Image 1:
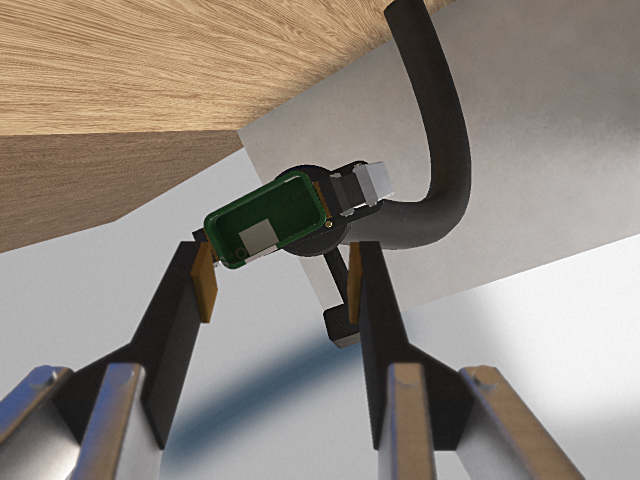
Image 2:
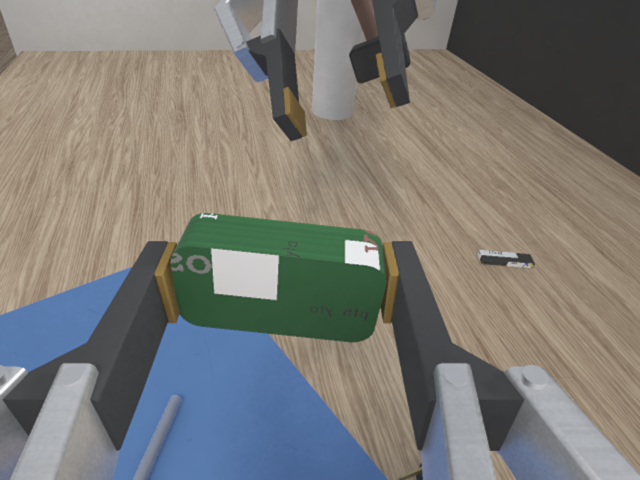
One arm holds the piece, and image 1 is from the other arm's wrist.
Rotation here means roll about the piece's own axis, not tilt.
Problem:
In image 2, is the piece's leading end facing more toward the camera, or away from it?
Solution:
away

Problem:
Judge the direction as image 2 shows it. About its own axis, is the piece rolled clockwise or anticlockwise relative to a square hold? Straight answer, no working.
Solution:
clockwise
